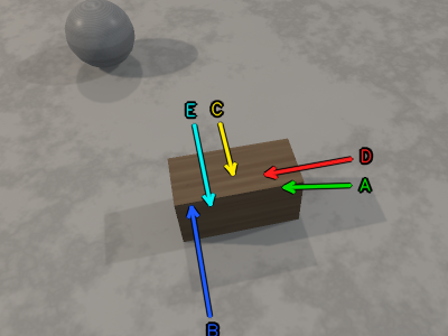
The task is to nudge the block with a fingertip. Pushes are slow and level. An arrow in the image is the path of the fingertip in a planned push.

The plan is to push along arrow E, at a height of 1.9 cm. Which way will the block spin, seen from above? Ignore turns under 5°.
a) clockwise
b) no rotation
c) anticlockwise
c
